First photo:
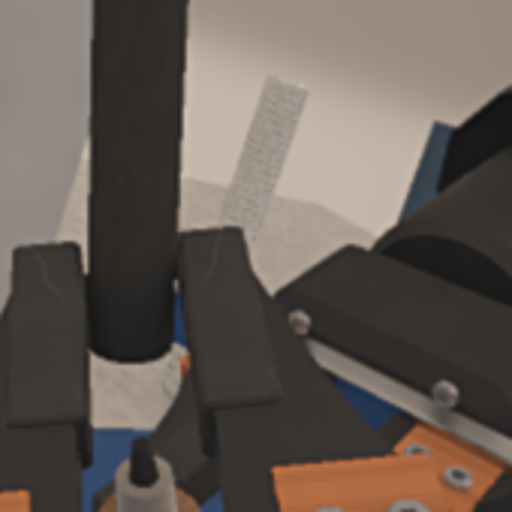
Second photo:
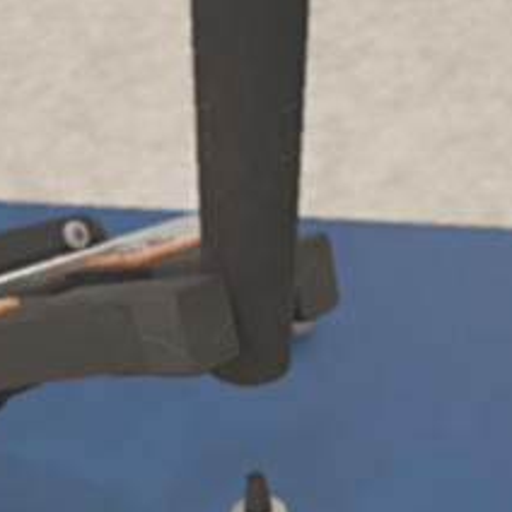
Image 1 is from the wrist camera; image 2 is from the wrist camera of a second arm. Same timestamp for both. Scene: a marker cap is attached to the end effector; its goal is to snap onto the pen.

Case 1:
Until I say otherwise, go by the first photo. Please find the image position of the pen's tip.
[140, 443]
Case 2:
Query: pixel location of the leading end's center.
[129, 344]
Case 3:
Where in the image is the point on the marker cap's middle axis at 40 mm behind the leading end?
[138, 71]
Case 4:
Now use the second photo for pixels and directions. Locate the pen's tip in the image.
[255, 475]
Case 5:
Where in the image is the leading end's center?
[248, 362]
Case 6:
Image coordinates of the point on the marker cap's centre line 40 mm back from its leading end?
[249, 58]
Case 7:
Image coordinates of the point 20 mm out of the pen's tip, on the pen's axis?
[246, 358]
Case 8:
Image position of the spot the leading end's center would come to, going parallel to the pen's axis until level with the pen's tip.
[257, 475]
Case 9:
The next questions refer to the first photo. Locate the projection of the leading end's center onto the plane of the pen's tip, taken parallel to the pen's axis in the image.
[139, 443]
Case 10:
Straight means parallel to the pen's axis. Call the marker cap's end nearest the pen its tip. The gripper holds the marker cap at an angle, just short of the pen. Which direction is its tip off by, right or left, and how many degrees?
Left, 7 degrees
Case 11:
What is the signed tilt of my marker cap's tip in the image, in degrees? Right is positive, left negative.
-7°
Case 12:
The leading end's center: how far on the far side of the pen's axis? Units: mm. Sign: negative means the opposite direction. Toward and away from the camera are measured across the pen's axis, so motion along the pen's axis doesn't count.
0.1
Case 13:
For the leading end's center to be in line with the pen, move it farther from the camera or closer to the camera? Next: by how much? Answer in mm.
Closer, 0.1 mm
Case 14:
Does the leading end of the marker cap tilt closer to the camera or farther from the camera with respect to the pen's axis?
Closer
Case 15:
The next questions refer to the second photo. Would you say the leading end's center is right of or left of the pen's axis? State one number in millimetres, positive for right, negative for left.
0.2
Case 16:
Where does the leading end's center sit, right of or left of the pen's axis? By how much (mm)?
Right, 0.2 mm
